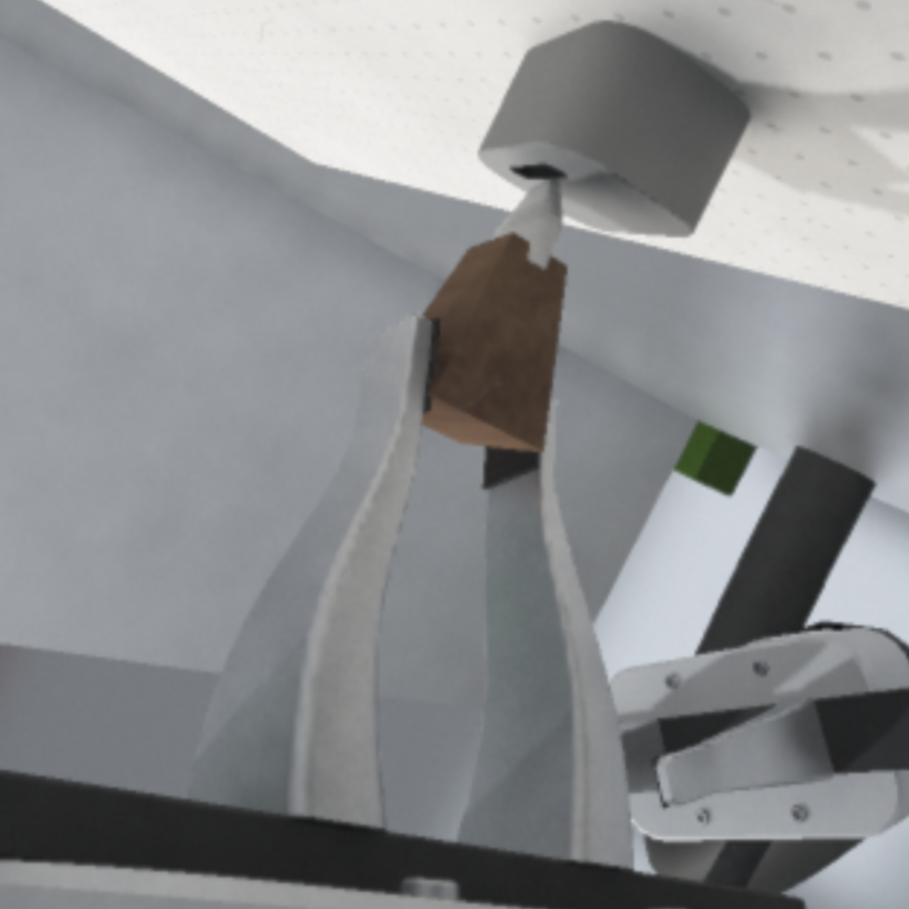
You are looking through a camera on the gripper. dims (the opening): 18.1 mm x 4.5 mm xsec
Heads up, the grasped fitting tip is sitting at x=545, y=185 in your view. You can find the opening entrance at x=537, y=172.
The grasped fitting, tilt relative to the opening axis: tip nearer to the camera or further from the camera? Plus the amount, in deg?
further, 14 degrees
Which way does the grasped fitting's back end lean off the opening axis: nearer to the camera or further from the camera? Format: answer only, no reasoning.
nearer
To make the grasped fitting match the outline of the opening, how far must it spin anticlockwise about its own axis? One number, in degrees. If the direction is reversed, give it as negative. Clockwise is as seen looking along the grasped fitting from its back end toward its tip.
1
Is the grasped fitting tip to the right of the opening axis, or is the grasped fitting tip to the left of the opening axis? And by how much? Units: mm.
right, 2.2 mm
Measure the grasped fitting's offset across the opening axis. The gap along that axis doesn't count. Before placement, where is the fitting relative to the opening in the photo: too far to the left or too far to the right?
It's too far to the right.
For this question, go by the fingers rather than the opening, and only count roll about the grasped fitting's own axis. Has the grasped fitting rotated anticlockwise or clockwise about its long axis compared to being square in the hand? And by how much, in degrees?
anticlockwise, 10 degrees
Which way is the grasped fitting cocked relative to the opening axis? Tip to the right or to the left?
left
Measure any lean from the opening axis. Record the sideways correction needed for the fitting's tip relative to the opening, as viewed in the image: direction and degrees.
Right, 4°
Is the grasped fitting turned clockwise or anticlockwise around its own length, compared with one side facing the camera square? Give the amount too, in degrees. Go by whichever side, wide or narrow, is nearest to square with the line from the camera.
clockwise, 23 degrees
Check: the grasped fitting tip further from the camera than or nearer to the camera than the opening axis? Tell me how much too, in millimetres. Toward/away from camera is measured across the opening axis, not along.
further, 1.3 mm
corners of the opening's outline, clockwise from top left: x=505, y=167, x=549, y=163, x=572, y=177, x=526, y=180
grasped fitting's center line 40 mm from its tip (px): x=455, y=407
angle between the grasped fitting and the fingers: 27 degrees
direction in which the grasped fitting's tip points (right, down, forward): [0.37, -0.91, 0.18]
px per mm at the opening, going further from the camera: 1.4
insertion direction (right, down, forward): [0.44, -0.90, -0.06]
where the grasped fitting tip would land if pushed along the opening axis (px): x=548, y=180
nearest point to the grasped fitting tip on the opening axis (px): x=534, y=177
